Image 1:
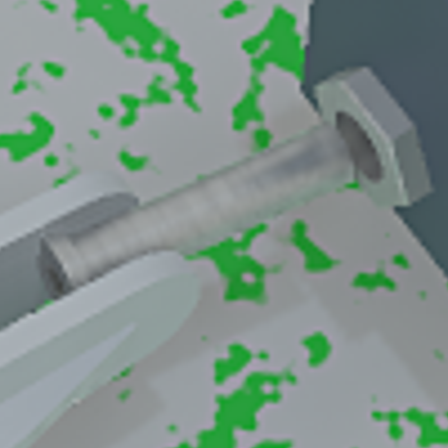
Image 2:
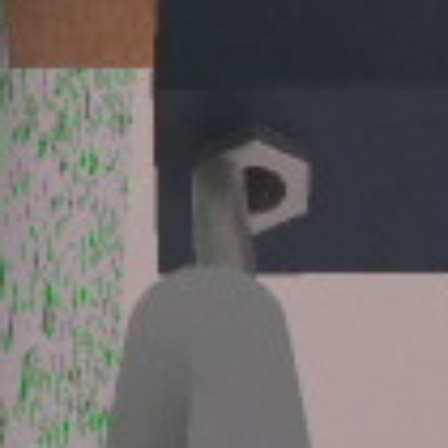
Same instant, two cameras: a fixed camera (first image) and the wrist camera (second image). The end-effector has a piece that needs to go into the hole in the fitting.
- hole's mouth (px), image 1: [358, 146]
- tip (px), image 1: [337, 152]
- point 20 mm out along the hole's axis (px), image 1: [199, 241]
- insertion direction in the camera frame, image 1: [0.83, -0.50, 0.25]
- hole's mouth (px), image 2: [253, 190]
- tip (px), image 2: [217, 179]
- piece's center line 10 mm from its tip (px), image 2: [223, 239]
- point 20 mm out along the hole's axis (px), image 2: [260, 331]
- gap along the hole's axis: 1 mm
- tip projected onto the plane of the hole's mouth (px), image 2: [217, 176]
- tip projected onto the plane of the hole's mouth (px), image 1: [341, 149]

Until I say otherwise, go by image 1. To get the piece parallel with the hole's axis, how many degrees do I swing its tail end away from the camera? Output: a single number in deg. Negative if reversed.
1

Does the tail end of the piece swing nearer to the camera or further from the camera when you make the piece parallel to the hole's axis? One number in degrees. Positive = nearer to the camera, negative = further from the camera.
-1

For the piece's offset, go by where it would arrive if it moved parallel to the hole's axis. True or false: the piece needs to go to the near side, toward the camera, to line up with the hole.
True
